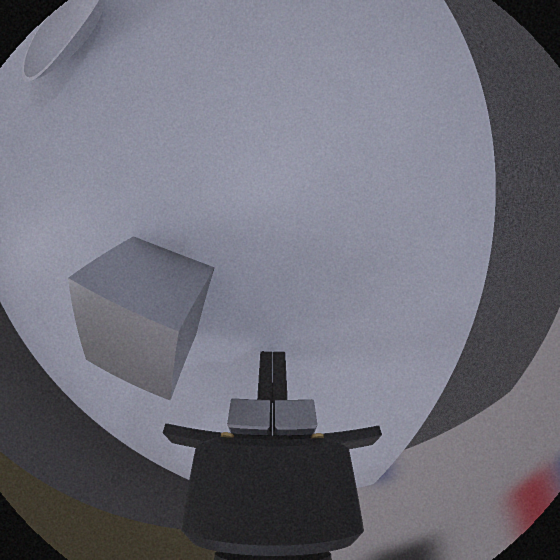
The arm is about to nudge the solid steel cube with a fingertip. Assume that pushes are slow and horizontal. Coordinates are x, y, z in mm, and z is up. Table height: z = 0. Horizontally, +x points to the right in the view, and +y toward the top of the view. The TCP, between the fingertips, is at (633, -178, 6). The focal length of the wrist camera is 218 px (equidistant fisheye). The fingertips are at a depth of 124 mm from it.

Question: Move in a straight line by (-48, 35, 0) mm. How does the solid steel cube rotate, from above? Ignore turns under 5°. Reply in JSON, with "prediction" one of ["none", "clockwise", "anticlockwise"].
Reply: {"prediction": "none"}

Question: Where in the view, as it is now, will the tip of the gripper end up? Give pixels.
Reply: (181, 310)

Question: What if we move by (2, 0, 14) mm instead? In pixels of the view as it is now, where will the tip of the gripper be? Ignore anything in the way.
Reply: (275, 376)
